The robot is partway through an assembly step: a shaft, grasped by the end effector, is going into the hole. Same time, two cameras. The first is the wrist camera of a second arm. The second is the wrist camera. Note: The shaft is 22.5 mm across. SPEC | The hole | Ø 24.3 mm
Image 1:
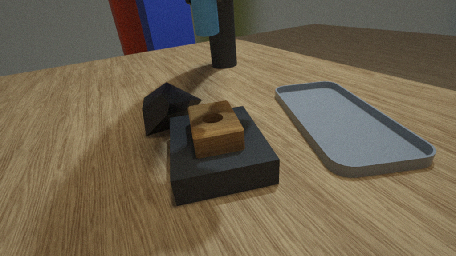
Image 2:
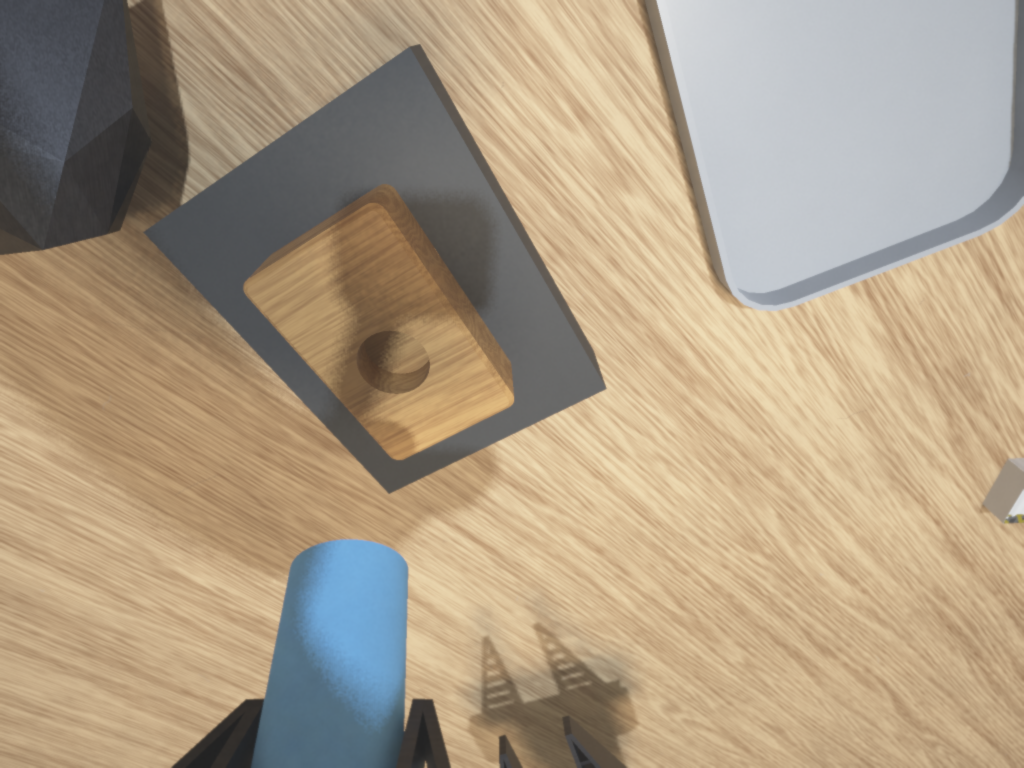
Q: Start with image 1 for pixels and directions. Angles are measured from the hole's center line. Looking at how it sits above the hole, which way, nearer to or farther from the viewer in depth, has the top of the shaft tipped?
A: Toward the viewer
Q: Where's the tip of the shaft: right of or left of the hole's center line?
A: Right
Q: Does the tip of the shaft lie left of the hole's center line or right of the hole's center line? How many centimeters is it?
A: 0.56 cm right
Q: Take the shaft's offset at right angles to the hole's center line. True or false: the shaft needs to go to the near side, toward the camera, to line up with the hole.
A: True
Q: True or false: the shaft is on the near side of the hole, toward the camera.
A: False
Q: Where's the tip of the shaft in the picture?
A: [207, 32]
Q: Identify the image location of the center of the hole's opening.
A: [212, 118]
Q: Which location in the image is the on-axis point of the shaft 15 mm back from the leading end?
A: [205, 15]
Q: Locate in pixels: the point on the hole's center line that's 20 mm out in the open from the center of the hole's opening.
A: [210, 101]
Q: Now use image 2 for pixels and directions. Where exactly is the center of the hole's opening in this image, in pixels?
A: [393, 363]
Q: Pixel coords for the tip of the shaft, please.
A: [350, 572]
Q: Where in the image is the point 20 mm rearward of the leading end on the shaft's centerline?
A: [338, 678]
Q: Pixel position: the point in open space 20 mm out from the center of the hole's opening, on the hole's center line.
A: [384, 396]
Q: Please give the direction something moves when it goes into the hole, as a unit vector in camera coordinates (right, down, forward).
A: [-0.04, -0.53, 0.85]
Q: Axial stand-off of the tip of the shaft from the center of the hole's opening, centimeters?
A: 9.03 cm
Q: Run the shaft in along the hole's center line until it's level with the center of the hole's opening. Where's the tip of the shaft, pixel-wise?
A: [404, 351]
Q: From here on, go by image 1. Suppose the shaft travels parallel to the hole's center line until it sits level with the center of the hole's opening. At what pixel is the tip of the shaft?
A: [217, 116]
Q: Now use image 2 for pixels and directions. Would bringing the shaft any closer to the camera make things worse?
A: Yes
